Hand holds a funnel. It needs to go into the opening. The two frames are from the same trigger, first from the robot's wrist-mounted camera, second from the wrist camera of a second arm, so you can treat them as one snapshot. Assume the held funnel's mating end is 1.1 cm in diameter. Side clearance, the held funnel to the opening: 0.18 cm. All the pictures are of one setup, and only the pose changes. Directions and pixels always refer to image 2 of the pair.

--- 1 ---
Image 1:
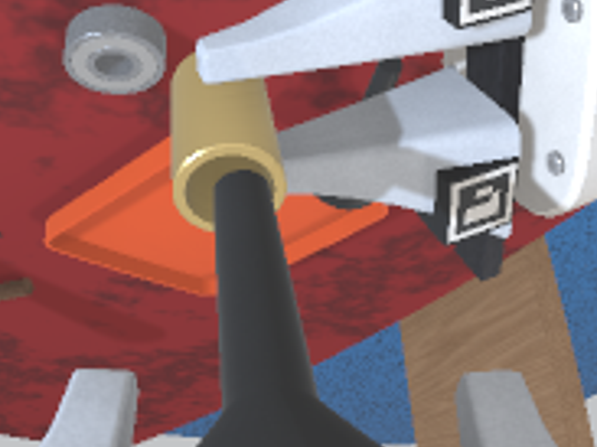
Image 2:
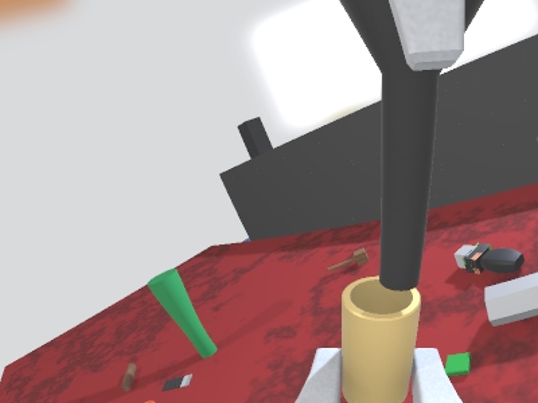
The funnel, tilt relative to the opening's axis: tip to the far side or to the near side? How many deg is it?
0°

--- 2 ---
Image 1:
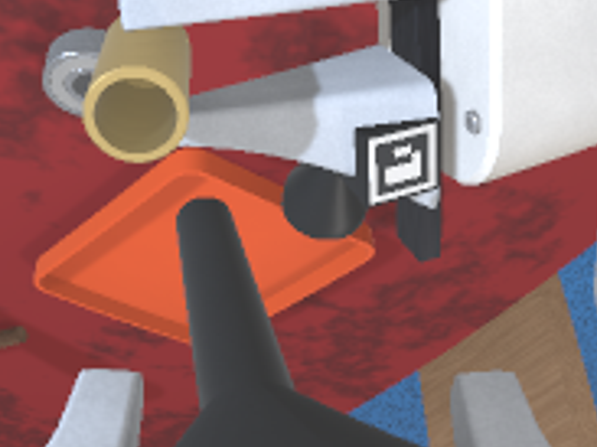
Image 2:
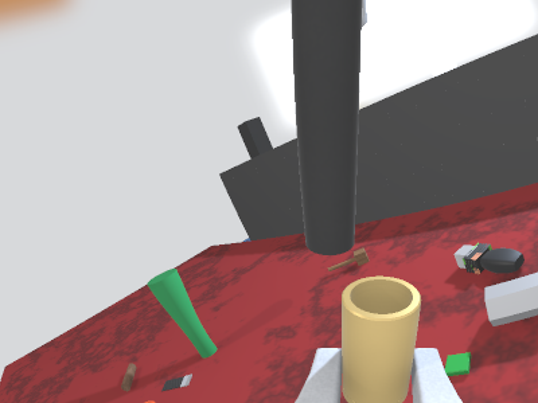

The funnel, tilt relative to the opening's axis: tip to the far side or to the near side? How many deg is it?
far side, 6°
